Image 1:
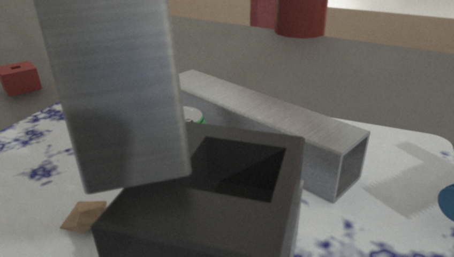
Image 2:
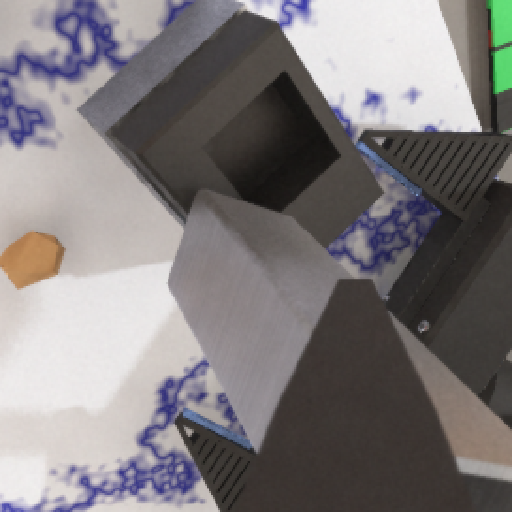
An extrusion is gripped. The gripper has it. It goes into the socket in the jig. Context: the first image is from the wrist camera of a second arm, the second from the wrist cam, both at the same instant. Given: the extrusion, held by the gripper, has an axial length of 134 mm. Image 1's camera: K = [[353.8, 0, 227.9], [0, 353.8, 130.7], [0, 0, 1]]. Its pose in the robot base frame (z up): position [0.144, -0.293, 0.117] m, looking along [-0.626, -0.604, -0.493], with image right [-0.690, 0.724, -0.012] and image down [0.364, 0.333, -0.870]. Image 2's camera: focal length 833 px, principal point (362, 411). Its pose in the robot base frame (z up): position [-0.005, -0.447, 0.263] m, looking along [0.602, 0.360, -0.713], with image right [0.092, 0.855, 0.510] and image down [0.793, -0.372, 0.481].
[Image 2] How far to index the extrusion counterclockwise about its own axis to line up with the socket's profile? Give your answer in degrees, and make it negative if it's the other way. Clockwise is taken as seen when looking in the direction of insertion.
-31

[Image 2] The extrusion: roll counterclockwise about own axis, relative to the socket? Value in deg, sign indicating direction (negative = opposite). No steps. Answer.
+31

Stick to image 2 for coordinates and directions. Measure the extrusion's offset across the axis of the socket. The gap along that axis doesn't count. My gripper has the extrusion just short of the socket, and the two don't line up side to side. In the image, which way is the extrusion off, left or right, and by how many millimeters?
Left, 16.9 mm

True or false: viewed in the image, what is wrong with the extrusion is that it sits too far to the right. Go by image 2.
False

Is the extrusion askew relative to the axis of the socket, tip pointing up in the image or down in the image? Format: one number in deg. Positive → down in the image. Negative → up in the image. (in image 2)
+2

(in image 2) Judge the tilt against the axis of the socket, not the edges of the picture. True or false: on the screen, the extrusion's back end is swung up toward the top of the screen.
True

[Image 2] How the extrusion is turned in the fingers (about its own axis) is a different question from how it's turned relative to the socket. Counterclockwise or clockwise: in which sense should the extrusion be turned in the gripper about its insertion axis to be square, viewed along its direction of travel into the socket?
Counterclockwise

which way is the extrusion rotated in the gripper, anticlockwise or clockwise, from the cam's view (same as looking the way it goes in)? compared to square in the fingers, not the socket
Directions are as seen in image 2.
clockwise

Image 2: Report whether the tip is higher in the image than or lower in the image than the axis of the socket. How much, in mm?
Lower, 25.0 mm

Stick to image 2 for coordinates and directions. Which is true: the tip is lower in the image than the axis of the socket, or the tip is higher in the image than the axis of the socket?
Lower

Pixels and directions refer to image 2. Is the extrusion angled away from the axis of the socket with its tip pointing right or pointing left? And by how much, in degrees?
Right, 8 deg

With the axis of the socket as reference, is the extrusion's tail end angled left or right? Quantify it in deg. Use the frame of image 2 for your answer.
Left, 8 deg
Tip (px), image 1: (138, 162)
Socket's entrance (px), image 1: (233, 164)
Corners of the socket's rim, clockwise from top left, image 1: (205, 136), (286, 147), (270, 203), (171, 184)
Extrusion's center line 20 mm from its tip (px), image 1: (127, 101)
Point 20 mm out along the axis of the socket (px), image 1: (233, 110)
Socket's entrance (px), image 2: (274, 151)
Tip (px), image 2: (231, 253)
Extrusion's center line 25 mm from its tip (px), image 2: (256, 285)
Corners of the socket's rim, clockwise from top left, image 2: (201, 147), (285, 69), (341, 155), (265, 227)
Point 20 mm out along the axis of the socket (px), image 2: (308, 171)
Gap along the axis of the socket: 3.8 mm
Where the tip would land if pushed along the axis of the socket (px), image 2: (226, 248)
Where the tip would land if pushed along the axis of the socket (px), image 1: (140, 171)

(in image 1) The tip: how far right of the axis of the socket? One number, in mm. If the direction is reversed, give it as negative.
-30.2

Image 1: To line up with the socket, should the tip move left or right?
Right
